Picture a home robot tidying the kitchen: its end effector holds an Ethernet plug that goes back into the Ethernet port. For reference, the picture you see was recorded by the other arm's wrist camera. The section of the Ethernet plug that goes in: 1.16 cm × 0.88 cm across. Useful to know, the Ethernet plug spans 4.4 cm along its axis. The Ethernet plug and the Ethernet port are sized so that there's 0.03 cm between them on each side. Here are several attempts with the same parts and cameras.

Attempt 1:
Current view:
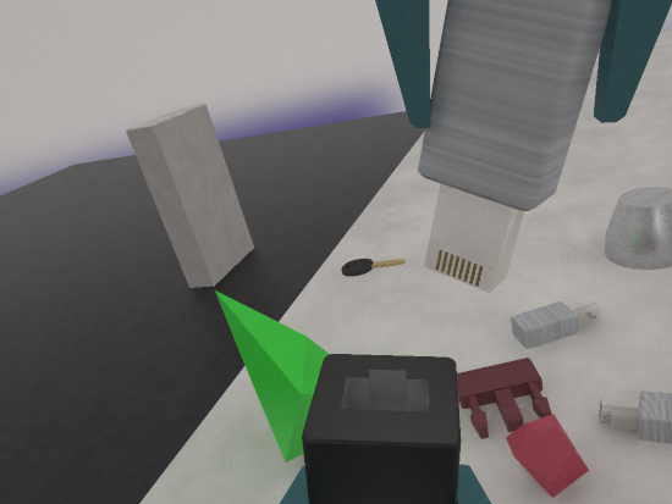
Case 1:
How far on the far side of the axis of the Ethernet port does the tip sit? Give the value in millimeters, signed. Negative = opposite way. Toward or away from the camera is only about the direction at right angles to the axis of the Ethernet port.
17.4

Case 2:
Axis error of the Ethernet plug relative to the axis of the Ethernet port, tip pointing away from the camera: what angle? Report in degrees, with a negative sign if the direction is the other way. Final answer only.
1.1

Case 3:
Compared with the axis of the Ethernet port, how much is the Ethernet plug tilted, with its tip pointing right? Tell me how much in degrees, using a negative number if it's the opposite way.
-8.9

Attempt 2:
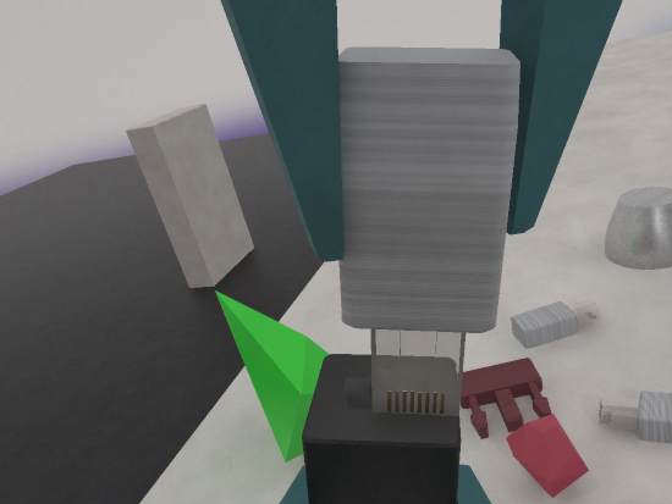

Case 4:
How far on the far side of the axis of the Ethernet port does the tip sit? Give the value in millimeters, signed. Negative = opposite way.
-3.1

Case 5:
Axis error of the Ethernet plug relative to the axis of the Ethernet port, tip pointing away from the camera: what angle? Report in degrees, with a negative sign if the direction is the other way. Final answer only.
1.1

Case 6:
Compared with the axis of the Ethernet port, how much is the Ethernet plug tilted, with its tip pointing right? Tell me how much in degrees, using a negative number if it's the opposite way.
-0.6

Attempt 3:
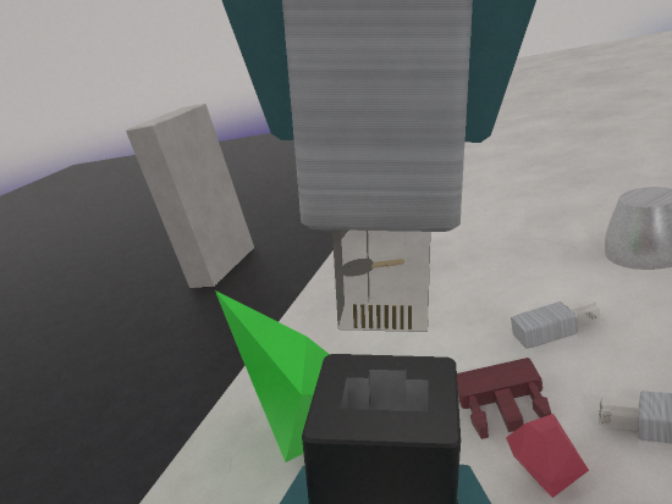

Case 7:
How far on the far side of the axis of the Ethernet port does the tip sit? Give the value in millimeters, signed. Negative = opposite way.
0.0

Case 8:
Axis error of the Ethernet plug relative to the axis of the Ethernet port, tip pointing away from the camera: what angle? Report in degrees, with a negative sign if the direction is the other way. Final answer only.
0.0

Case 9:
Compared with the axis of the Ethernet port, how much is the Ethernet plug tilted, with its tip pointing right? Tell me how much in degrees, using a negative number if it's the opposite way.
0.0

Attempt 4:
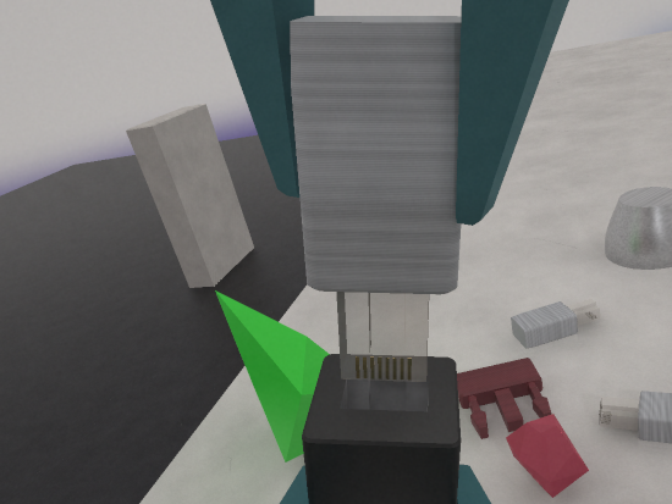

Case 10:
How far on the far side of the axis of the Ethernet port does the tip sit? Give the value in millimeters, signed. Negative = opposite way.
0.1

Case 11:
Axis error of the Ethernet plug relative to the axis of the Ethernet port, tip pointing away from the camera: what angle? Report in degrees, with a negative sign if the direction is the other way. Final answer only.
0.0

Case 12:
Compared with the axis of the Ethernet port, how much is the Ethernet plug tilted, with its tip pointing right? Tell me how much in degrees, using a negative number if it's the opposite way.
-0.2

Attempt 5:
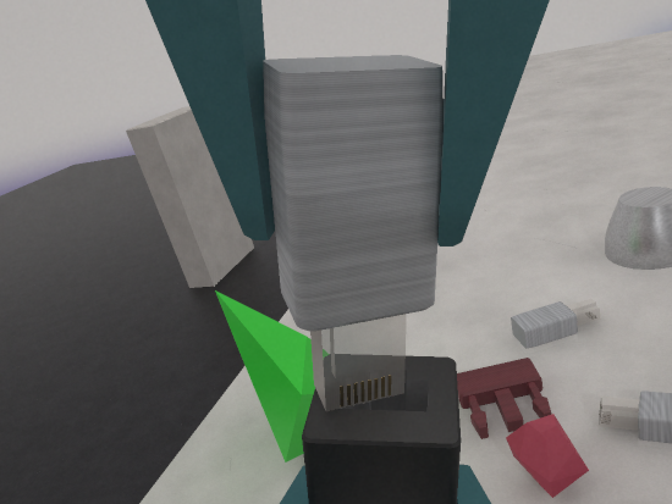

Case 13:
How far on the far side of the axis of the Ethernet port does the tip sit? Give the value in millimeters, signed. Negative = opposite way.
0.8

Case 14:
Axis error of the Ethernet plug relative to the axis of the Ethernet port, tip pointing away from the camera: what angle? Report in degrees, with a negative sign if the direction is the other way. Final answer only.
0.2

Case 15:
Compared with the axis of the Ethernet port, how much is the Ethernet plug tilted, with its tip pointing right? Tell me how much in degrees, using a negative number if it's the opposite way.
-0.8

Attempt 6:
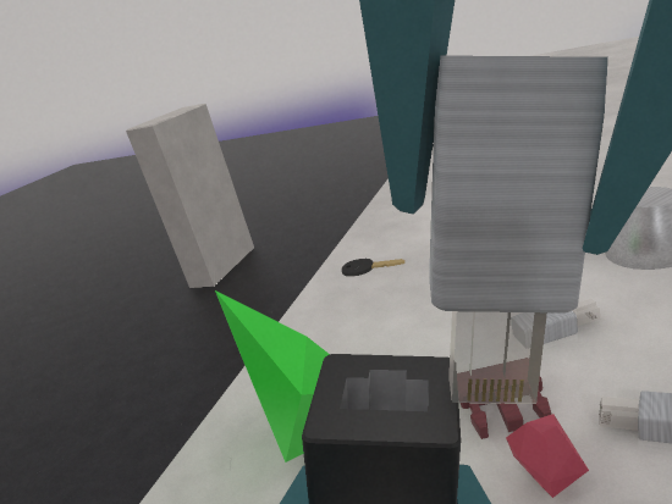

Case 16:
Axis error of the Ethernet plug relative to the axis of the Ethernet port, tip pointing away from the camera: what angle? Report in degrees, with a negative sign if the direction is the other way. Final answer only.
-6.1

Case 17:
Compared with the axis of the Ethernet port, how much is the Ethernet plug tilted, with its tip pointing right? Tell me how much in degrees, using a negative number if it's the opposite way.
0.0

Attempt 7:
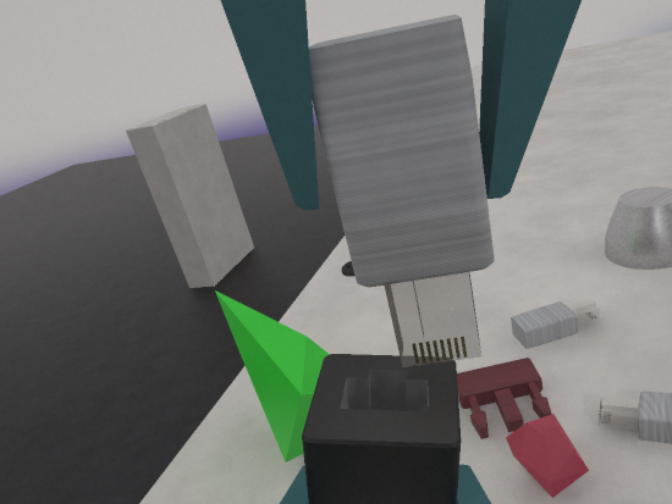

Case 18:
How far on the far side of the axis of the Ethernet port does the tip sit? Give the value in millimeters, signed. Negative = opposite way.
5.9

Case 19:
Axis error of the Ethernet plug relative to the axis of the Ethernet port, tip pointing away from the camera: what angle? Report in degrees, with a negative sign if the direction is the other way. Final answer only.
-0.7

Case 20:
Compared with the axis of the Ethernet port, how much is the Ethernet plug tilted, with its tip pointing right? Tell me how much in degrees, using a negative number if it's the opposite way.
10.6

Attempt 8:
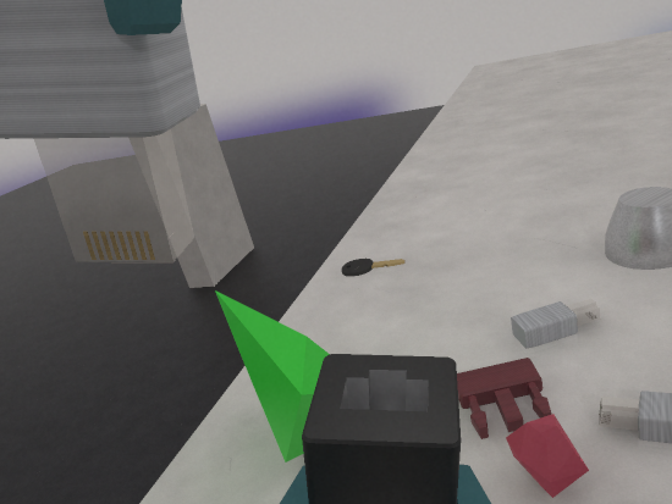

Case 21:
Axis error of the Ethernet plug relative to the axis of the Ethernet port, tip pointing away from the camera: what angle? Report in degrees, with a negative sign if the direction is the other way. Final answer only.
1.0

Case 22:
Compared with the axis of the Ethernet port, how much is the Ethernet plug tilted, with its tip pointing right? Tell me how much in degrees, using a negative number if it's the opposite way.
1.8
